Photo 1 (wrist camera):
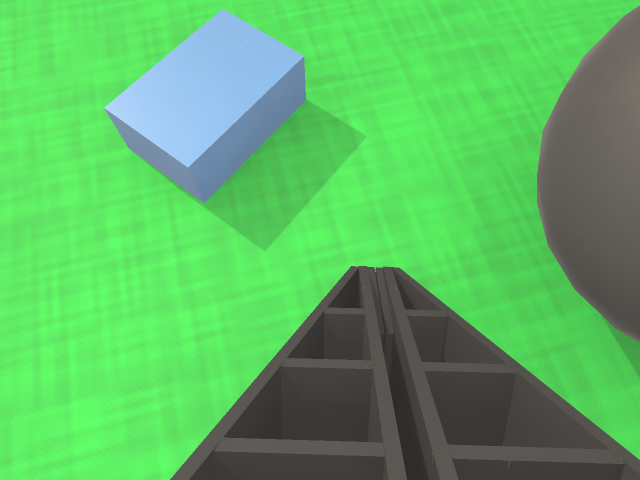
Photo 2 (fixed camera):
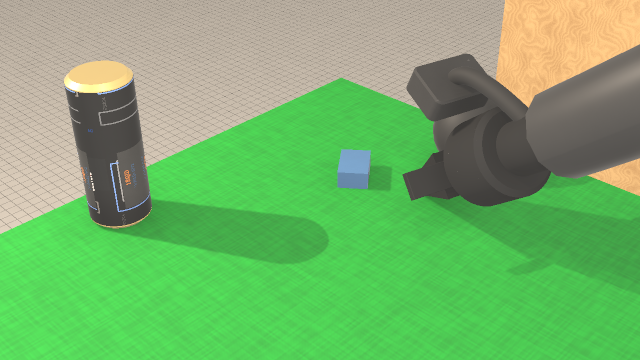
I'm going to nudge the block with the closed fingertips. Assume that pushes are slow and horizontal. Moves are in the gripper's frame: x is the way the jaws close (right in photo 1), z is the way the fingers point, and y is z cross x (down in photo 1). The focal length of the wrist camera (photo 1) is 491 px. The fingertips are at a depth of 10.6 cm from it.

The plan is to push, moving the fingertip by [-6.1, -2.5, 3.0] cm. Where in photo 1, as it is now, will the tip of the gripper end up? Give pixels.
[127, 147]

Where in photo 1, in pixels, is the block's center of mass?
[213, 103]

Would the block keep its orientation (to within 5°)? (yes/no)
no
